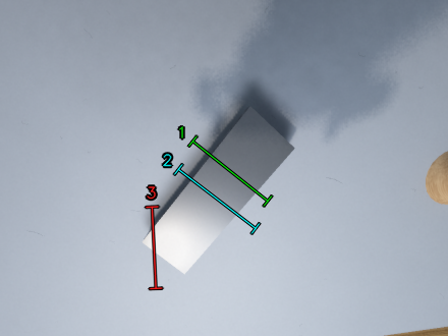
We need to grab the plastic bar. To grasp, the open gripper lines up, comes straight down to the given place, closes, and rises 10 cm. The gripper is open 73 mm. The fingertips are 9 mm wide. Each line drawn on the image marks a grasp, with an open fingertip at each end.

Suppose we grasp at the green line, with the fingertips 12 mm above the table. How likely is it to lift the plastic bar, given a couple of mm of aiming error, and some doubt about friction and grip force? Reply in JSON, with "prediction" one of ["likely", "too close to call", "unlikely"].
{"prediction": "likely"}
